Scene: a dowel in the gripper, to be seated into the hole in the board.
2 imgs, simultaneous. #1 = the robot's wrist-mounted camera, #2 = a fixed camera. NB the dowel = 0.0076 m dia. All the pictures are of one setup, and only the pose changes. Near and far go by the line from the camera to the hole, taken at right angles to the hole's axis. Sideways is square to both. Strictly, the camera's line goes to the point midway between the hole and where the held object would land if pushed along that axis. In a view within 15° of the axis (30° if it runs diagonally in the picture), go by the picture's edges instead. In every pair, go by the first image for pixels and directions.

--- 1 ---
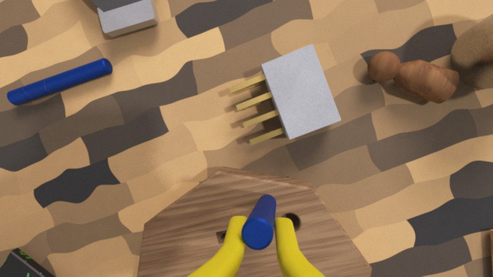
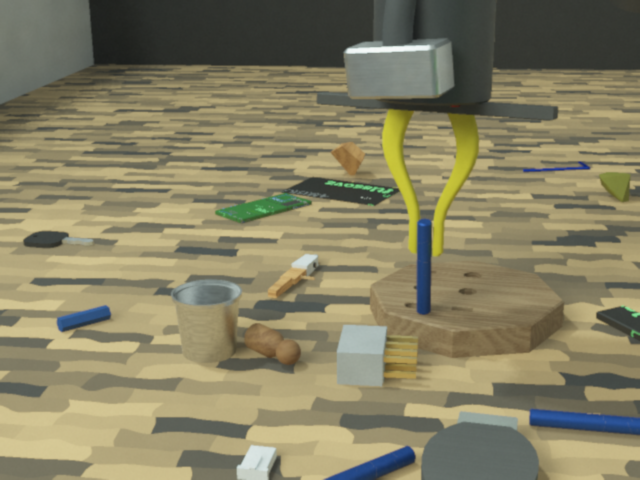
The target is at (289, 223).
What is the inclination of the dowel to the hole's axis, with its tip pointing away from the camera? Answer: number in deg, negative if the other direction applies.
7.8
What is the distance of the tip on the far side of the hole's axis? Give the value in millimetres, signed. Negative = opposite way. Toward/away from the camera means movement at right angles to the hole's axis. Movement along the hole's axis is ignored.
-10
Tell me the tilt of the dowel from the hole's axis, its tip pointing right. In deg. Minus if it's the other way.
1.4
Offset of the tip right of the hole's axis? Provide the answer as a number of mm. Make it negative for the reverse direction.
-9

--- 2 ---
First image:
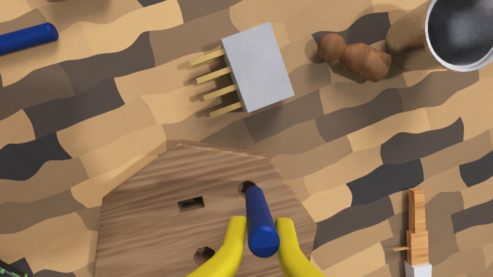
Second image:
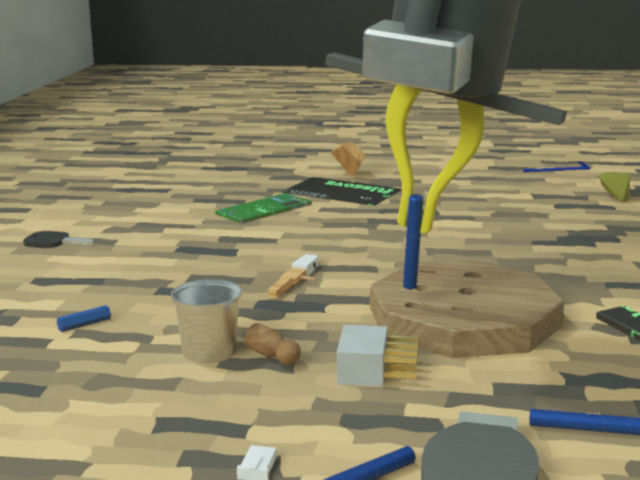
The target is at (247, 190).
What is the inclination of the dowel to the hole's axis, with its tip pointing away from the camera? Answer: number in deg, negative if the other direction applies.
7.1
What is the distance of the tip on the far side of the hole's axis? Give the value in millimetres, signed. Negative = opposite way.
-1
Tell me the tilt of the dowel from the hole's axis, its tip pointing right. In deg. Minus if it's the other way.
2.6
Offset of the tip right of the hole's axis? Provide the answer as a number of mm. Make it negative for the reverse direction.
2
